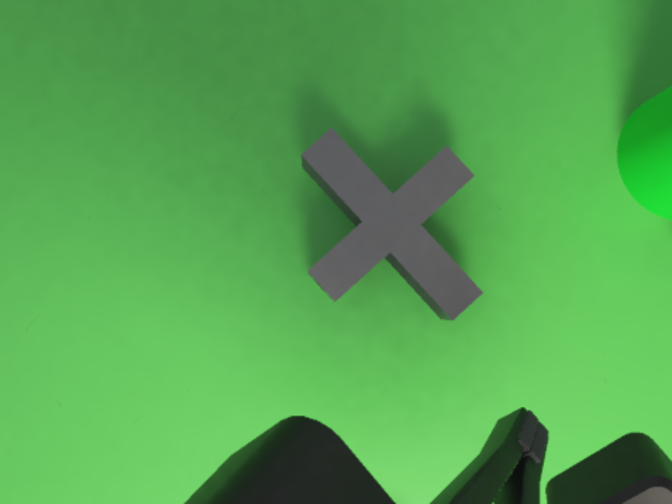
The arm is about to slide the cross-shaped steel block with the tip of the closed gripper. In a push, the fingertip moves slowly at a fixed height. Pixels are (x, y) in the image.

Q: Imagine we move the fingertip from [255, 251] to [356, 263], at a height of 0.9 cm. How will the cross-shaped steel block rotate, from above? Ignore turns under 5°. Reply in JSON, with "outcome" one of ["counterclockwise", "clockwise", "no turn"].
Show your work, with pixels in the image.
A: In the image, it goes mostly right.
The center of mass is at [388, 226].
The push's line passes below the center of mass.
Pushing right, below the center of mass, turns it counterclockwise.
Answer: {"outcome": "counterclockwise"}
